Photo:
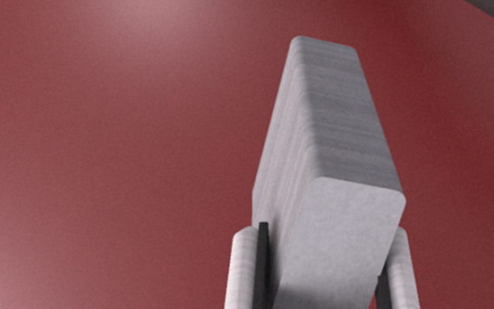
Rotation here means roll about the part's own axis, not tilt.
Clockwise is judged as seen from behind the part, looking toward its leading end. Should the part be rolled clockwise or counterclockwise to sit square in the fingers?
Counterclockwise
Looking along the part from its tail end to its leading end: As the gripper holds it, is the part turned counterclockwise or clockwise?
Clockwise
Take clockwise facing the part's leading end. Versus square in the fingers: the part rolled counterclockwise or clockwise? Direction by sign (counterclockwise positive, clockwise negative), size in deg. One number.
16
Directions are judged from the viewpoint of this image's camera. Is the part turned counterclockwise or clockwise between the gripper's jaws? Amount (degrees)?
16° clockwise
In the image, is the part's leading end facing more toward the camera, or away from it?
Away
